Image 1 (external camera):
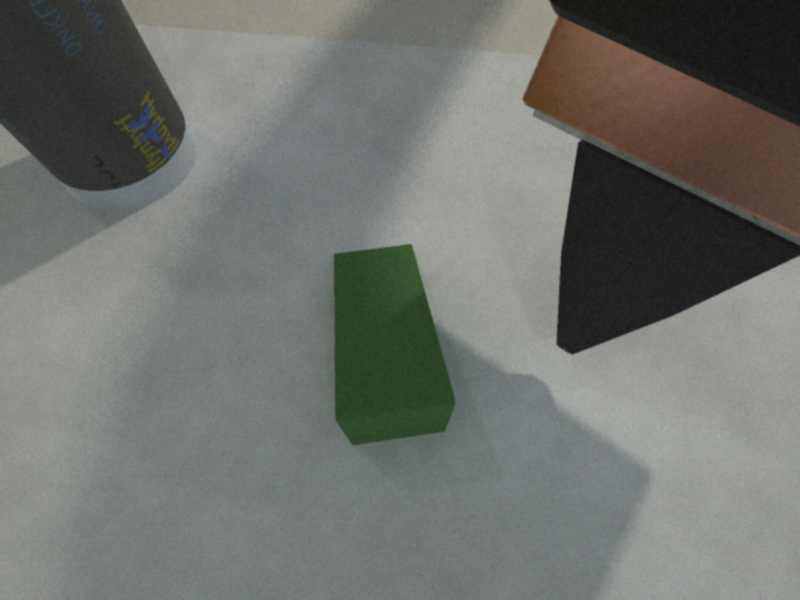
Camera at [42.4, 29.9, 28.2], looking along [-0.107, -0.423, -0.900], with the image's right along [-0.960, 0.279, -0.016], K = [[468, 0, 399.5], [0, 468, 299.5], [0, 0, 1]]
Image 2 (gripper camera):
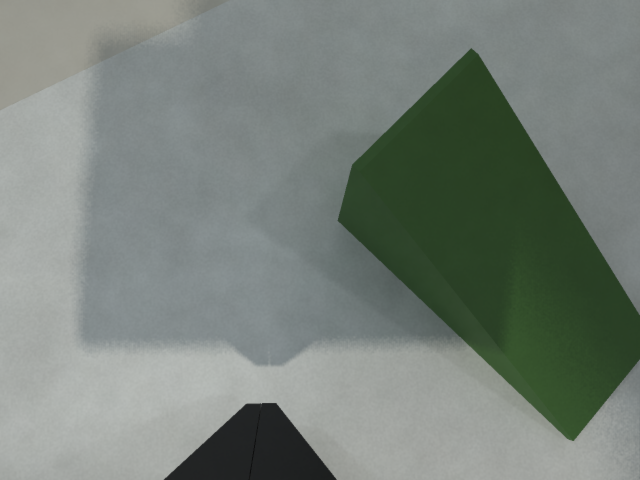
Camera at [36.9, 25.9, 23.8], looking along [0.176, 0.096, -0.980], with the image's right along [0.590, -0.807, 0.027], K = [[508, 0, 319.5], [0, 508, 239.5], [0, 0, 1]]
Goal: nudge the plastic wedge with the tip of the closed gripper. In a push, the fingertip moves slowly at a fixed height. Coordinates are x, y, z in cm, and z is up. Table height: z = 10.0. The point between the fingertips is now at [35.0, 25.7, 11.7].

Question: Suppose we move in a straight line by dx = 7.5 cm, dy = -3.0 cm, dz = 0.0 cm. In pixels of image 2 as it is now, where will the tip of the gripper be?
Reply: [540, 235]

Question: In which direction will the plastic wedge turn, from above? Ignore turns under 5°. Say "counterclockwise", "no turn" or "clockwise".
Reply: counterclockwise
